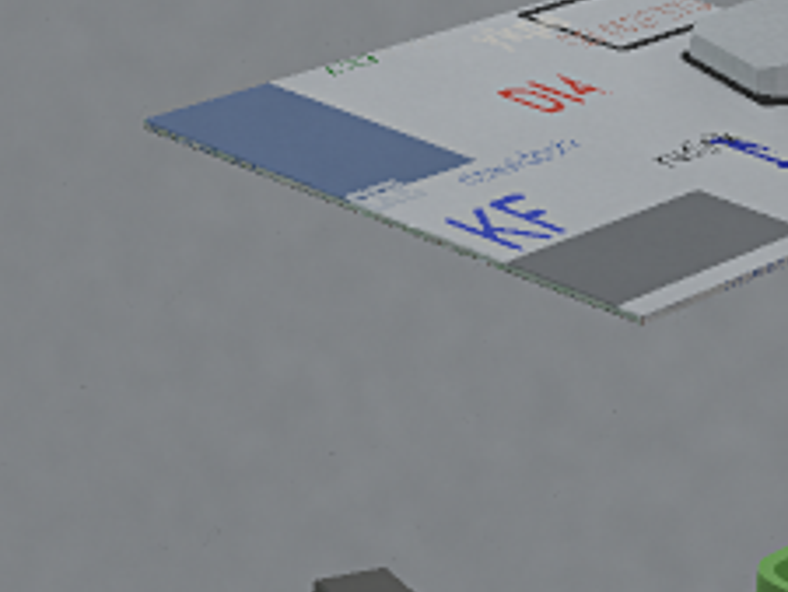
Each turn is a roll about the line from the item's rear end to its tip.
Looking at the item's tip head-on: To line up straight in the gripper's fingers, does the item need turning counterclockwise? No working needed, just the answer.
yes

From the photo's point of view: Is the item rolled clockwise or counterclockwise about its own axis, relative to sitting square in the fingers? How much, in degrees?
clockwise, 1.6°

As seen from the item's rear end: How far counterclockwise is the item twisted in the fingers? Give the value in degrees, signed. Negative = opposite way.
1.6

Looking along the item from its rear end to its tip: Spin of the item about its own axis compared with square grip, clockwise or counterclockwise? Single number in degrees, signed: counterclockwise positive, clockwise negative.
1.6
